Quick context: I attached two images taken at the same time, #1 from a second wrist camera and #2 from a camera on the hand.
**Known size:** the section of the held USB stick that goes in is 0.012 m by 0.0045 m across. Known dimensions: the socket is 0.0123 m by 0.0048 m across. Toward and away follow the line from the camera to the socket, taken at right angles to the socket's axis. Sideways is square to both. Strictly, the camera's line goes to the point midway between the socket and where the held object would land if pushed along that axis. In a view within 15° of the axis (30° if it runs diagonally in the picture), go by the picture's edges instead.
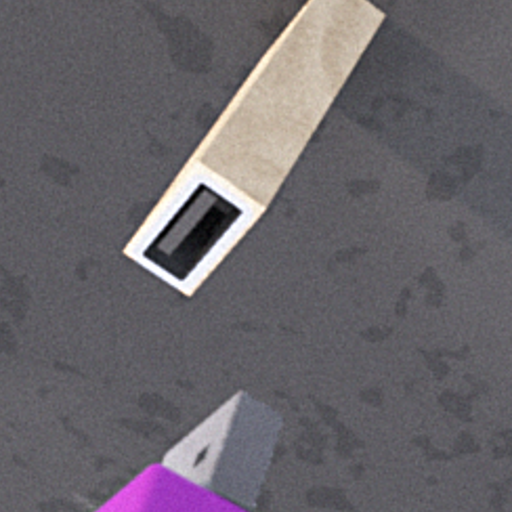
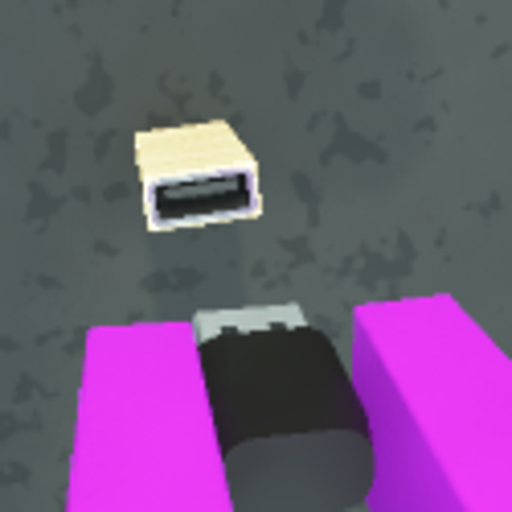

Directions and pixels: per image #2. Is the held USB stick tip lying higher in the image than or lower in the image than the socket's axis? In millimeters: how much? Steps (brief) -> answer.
Tip at [247, 325], socket at [202, 197]
Gap along the axis ≈ 20.9 mm
Pushed straight in, it lands at [228, 278]
Its miss has a component of 81.8 px toward the bottom of the picture
Scale that way ≈ 7.39 px/mm
Offset = 81.8 / 7.39 = 11.1 mm
Final answer: 11.1 mm lower
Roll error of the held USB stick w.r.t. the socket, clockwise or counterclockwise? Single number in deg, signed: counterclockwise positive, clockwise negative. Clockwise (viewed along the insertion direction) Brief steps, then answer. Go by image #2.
Across its tip, its midline runs from [194, 329] to [298, 320]
Matched to the socket, that would run from [195, 333] to [298, 316]
So it's rolled about 4° clockwise
Final answer: -4
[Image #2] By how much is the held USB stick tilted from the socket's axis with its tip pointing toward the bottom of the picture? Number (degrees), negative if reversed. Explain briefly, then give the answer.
Tip at [247, 325]
30 mm back along its center line: [290, 454]
If it were straight, that would be at [286, 421]
The difference has a component of 34.0 px toward the bottom of the picture
At about 9.89 px/mm, that's 34.0 / 9.89 = 3.4 mm
Its back end leans asin(3.4 / 30) = 7° that way, so its tip points toward the top of the picture
Final answer: -7
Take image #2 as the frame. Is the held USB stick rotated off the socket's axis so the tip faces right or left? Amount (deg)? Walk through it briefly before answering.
Tip at [247, 325]
30 mm back along its center line: [290, 454]
If it were straight, that would be at [286, 421]
The difference has a component of 5.3 px right
At about 10.93 px/mm, that's 5.3 / 10.93 = 0.5 mm
Its back end leans asin(0.5 / 30) = 1° that way, so its tip points left
Final answer: 1° left
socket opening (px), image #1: [191, 233]
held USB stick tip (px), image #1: [224, 434]
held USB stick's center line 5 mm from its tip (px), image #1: [209, 477]
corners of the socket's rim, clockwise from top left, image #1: [201, 180], [245, 211], [182, 283], [140, 254]
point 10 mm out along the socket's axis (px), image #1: [149, 295]
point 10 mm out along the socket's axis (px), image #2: [209, 213]
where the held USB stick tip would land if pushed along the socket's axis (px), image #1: [303, 290]
